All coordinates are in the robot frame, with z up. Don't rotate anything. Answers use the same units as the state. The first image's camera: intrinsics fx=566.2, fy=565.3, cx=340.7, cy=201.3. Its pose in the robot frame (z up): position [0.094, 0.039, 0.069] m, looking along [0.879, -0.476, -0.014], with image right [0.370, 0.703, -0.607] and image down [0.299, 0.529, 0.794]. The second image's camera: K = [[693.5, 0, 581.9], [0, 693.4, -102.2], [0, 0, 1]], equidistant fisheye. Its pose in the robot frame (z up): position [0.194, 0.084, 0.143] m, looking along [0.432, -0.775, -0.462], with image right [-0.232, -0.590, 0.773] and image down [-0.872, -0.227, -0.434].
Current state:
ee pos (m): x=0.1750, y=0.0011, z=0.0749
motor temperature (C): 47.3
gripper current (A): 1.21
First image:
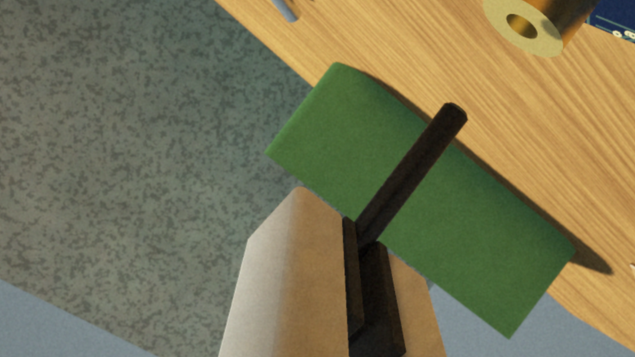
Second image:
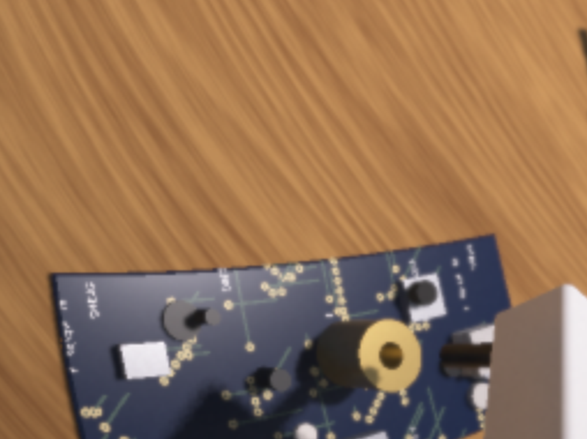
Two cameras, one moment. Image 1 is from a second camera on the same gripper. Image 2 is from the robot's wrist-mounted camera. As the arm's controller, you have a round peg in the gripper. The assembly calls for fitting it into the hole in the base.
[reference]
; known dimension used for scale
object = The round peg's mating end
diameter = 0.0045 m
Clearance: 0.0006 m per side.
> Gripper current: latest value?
1.21 A
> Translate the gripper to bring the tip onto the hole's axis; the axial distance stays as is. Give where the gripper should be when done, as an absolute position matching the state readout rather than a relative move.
x=0.1748, y=0.0013, z=0.0749
